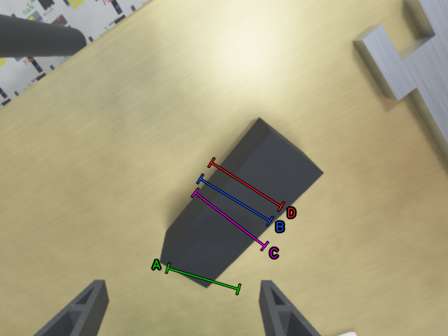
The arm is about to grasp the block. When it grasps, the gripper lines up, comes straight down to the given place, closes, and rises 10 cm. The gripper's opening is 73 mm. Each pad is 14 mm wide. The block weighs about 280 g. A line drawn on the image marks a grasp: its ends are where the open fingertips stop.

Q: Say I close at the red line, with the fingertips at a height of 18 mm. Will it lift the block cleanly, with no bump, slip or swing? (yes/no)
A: yes
